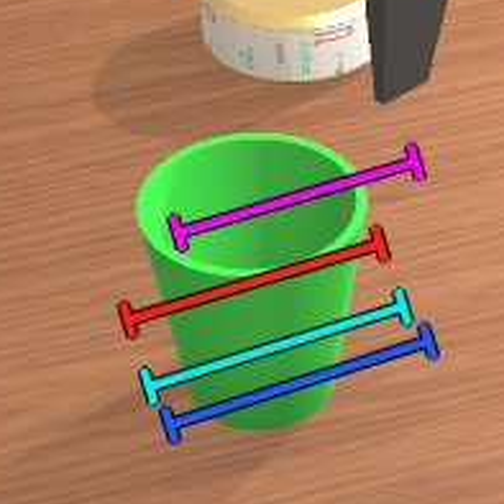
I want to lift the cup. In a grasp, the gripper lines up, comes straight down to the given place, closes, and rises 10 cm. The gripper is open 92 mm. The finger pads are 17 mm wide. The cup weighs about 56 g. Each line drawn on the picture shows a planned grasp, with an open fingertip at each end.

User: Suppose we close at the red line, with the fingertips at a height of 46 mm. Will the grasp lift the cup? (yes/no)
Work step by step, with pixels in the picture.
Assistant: Open fingertips: [128, 319] and [380, 244]
Way in: clear.
The fingers overlap it by 34 mm from their tips.
Width at the pads: 72 mm
Once gripped, the pads press on it about 10° from head-on.
Weight: about 56 g
Center of mass: [257, 298], 2 mm horizontally from the middle of where it's gripped
The pads can hold that.
Answer: yes
